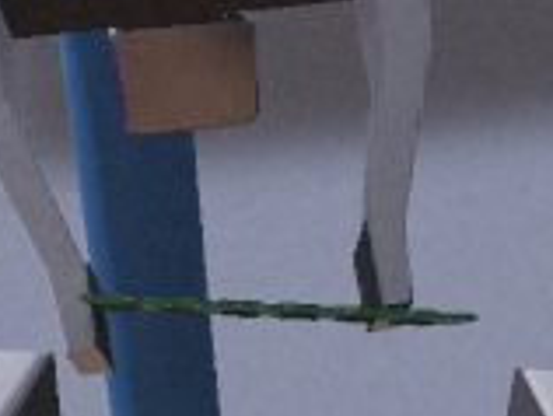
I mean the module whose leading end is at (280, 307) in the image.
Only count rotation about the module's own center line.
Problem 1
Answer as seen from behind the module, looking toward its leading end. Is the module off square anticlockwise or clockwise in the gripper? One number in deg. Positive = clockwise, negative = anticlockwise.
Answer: -11

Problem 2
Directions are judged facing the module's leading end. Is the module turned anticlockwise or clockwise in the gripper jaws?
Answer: clockwise

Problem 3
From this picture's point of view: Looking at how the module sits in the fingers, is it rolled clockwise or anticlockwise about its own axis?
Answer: clockwise

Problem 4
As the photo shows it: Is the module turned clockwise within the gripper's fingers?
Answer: yes
